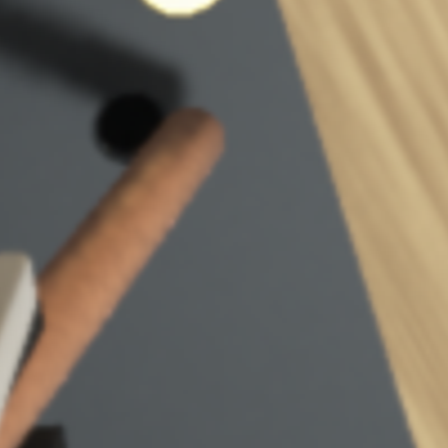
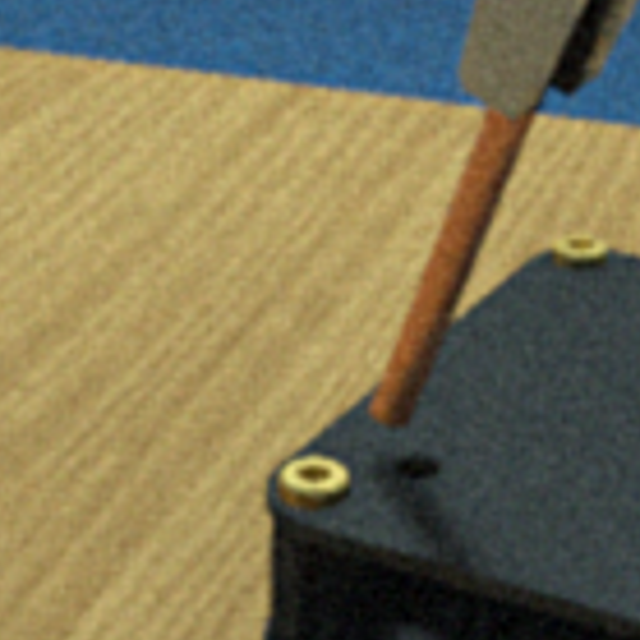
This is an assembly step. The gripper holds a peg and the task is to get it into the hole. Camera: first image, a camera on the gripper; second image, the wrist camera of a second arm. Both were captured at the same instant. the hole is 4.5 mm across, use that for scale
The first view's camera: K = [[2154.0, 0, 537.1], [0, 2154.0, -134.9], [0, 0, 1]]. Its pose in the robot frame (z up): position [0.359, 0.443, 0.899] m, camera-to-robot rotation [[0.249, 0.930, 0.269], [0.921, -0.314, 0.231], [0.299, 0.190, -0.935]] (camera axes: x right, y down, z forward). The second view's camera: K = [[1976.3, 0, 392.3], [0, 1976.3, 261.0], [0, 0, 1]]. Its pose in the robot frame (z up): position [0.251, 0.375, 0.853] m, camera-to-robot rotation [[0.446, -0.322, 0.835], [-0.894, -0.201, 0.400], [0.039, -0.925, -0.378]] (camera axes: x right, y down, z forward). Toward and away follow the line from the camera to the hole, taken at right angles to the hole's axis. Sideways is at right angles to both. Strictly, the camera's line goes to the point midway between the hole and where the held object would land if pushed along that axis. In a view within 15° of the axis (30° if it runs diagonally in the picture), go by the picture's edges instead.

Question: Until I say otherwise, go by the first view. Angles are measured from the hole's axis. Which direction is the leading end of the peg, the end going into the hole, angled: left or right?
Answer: right

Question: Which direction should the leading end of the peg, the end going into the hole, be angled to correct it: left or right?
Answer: left

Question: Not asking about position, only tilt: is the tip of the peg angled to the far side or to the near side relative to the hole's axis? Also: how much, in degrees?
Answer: far side, 10°

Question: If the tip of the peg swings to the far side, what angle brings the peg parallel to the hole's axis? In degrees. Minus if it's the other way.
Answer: -10
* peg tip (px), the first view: (192, 138)
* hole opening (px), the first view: (131, 127)
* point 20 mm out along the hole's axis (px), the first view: (173, 233)
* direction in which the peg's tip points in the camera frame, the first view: [0.06, -0.17, 0.98]
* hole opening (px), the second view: (418, 466)
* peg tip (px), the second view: (391, 412)
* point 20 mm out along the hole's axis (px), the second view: (427, 277)
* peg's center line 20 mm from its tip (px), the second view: (453, 258)
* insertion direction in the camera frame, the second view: [-0.04, 0.92, 0.38]
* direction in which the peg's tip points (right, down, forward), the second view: [-0.28, 0.75, 0.59]
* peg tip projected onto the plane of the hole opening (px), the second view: (389, 455)
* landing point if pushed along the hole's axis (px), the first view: (182, 116)

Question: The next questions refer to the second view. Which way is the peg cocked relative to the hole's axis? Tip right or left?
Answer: left

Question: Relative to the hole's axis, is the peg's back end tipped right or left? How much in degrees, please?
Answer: right, 15°
